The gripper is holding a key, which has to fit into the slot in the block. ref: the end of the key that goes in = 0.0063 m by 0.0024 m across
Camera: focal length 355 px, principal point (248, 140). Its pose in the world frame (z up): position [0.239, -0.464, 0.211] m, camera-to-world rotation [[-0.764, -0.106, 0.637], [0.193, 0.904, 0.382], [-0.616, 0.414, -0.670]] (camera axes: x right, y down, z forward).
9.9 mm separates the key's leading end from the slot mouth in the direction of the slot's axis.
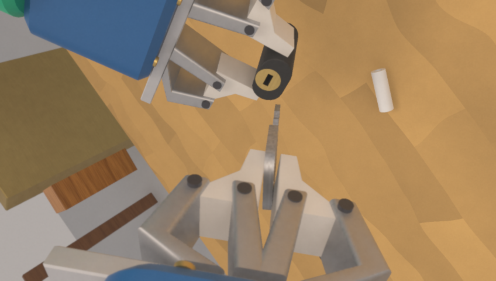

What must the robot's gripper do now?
Tilt the key's rear end 2 deg left and 7 deg away from the camera, pivoting on its leading end. Twist it 23 deg clockwise, as seen from its rear end. Shift the key 0.73 cm left and 0.65 cm toward the camera. Then slide it straight in.

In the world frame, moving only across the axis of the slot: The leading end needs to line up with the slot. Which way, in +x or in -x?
+x

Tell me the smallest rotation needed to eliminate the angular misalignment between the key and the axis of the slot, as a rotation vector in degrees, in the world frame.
[-4, 4, -3]

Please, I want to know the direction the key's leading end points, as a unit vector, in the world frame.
[0.47, -0.22, -0.86]

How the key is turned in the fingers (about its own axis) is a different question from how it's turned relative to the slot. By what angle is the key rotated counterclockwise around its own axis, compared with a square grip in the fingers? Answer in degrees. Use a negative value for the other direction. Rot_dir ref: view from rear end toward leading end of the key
6

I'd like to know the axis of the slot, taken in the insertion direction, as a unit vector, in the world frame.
[0.39, -0.31, -0.87]

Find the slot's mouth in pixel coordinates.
(267, 80)

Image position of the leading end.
(277, 106)

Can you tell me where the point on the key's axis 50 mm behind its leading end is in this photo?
(269, 178)

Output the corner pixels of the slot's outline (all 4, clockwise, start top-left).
(268, 73), (273, 75), (267, 86), (262, 84)

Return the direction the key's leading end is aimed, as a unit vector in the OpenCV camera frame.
[0.13, -0.60, 0.79]

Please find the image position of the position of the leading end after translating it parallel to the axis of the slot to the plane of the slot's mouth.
(280, 93)

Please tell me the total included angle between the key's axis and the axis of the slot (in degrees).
7 deg
